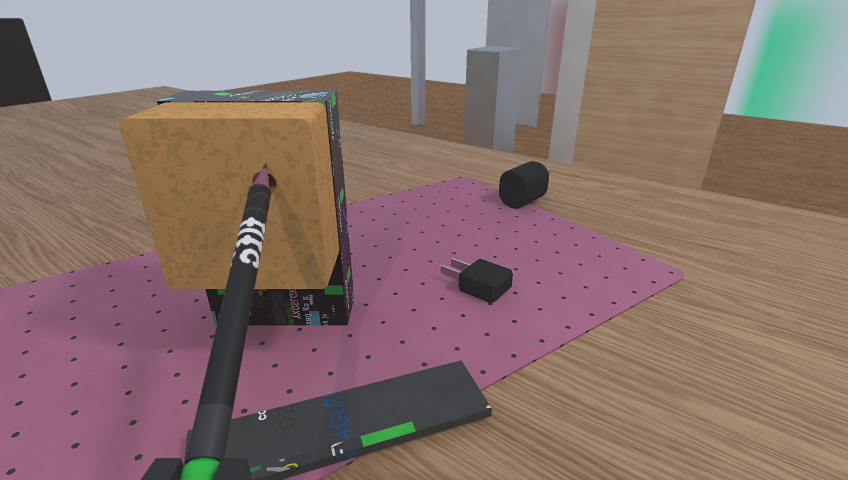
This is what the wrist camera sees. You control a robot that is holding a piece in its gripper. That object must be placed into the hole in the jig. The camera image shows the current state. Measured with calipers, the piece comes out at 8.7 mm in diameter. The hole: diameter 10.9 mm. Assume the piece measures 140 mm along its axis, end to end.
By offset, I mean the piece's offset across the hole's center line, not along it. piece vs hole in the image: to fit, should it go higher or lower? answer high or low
low
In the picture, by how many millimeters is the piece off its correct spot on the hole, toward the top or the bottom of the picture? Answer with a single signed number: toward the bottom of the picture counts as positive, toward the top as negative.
-9.5 mm
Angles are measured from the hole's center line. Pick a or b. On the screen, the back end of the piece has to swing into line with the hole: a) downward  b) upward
b
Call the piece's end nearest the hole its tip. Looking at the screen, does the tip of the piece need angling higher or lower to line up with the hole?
Lower
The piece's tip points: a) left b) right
a
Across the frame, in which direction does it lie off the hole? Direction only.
right
